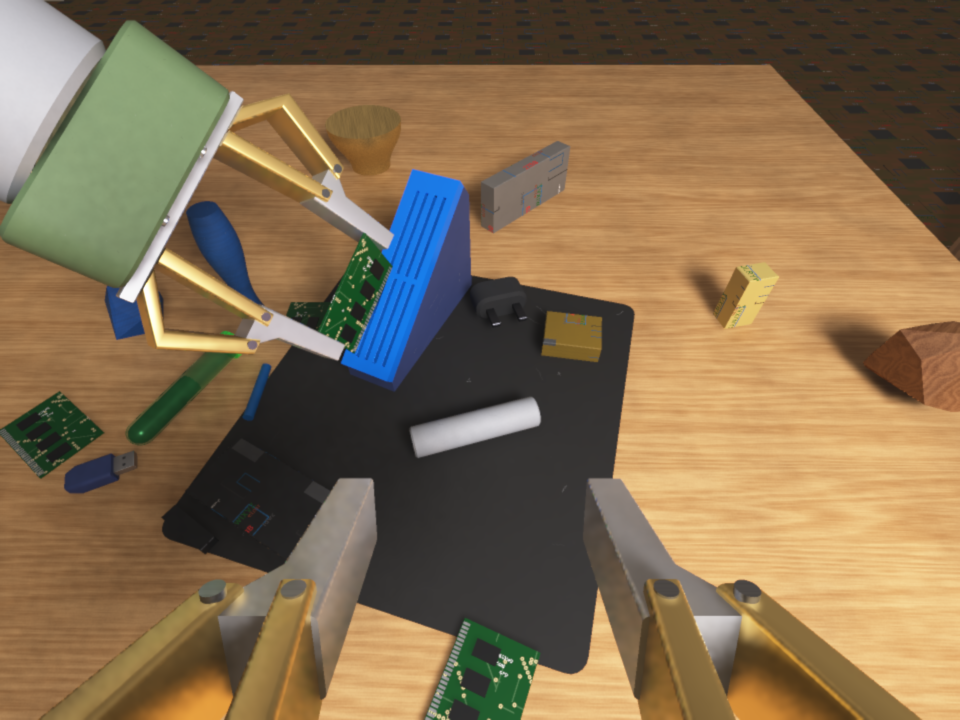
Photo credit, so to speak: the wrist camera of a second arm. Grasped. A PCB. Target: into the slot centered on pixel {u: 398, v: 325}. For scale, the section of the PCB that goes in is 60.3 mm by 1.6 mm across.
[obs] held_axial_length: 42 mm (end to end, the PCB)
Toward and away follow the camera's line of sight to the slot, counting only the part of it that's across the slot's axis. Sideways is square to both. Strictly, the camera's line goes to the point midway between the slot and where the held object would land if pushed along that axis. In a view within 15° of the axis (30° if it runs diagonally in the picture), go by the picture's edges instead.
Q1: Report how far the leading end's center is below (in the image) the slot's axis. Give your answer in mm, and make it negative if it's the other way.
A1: -3.0
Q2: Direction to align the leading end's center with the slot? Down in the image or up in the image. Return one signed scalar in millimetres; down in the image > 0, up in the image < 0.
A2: 3.0
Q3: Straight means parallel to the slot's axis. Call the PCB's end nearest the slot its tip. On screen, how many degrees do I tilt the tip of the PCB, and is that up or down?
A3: 9°, up
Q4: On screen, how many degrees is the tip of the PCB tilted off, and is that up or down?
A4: 9°, down
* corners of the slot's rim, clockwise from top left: (411, 284), (414, 285), (384, 366), (381, 365)
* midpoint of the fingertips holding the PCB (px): (358, 295)
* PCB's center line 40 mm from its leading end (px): (343, 282)
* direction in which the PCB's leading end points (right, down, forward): [0.20, 0.26, 0.94]
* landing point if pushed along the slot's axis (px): (400, 321)
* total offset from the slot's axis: 3.0 mm
